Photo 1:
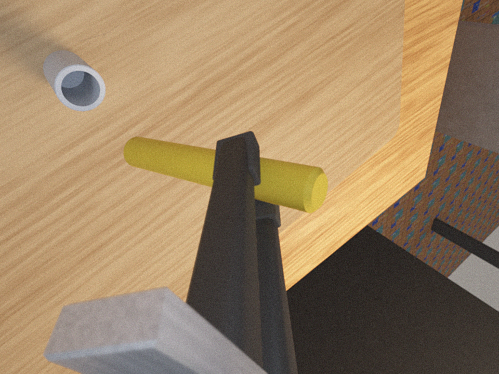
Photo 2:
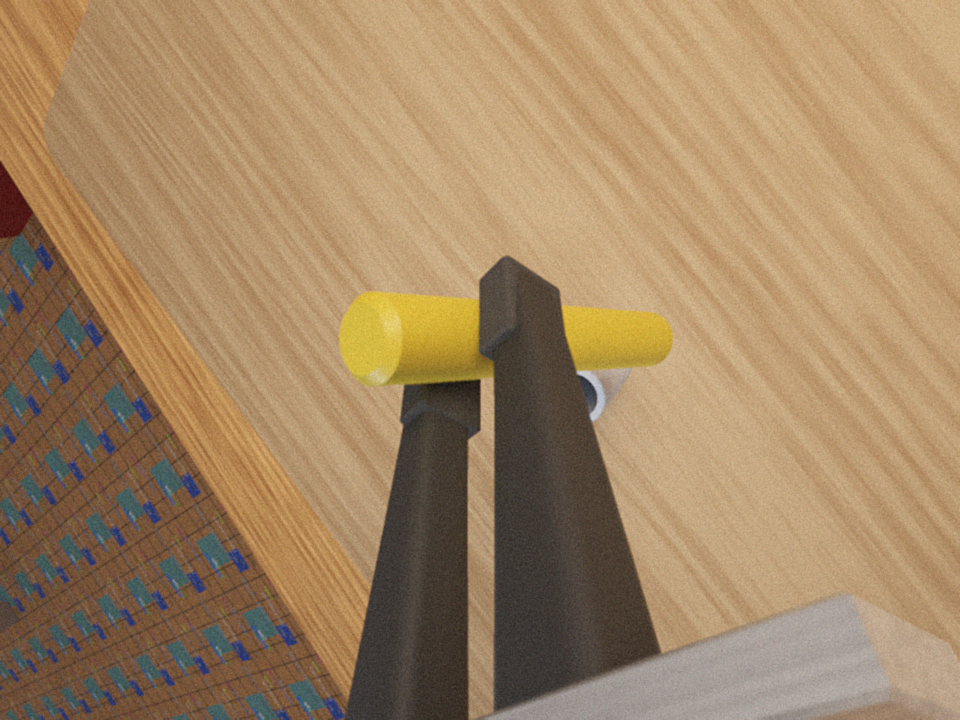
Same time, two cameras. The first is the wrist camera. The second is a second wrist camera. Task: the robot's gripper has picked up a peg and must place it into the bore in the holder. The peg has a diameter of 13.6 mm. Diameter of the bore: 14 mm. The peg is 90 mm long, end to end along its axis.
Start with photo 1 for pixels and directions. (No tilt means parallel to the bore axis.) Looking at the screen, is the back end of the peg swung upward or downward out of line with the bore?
upward
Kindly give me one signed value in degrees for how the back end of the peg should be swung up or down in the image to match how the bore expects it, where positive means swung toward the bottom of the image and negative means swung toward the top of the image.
+10°
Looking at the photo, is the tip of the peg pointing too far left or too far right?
It's pointing too far left.
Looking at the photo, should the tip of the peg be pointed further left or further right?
It should be pointed further right.
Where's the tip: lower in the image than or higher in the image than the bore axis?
Lower
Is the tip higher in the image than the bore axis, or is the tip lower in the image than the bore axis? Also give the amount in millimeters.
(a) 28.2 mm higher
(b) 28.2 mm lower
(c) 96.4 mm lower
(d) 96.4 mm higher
b
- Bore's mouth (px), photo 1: (81, 88)
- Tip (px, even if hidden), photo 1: (135, 151)
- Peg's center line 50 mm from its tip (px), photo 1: (216, 169)
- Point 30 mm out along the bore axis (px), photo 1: (100, 111)
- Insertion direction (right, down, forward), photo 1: [-0.57, -0.46, 0.68]
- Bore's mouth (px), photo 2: (574, 396)
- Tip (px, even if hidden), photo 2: (649, 339)
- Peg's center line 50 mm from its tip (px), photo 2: (531, 339)
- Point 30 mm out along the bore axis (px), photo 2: (536, 438)
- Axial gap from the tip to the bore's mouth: 8.4 mm
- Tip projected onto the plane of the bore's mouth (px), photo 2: (656, 330)
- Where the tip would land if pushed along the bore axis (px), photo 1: (129, 144)
